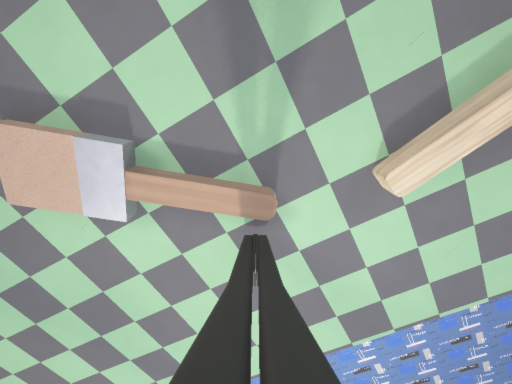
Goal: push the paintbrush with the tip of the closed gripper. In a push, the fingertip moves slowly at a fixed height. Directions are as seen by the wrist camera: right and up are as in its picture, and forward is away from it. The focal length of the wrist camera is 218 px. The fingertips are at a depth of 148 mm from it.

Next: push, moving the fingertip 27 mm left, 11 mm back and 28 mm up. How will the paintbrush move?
It slides, and turns counterclockwise by about 10° (seen from above).

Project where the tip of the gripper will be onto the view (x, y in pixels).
(211, 199)
